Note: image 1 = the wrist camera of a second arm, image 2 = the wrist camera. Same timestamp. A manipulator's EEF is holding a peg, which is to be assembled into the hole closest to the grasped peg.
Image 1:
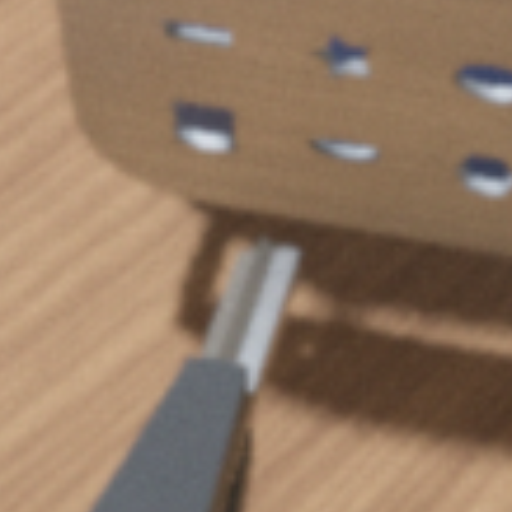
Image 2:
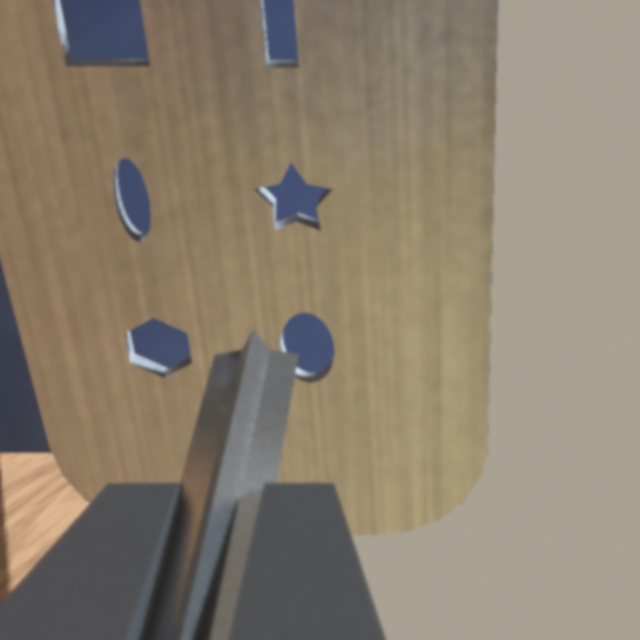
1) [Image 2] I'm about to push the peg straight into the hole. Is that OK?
Yes. It's lined up and straight, so guide it straight in.
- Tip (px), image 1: (272, 258)
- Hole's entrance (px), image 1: (343, 58)
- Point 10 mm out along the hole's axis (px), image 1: (324, 111)
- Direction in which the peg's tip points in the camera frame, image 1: [0.19, -0.65, 0.74]
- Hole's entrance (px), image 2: (294, 201)
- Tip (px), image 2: (258, 365)
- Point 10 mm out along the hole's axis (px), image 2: (285, 242)
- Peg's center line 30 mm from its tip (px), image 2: (209, 586)
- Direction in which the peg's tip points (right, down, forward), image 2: [0.00, -0.63, 0.77]
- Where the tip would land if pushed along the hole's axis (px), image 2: (294, 198)
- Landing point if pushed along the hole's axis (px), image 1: (341, 57)
